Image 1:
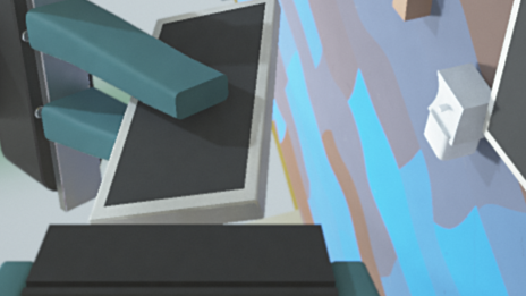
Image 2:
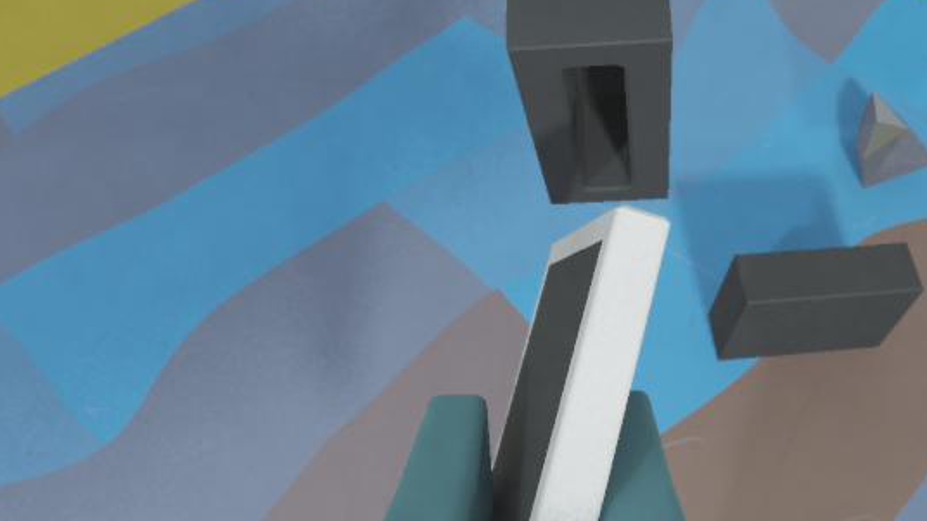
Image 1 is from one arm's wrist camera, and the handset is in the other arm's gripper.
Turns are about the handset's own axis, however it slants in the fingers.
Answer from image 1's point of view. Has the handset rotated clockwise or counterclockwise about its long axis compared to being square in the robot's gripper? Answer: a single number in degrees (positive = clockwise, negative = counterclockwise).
-13
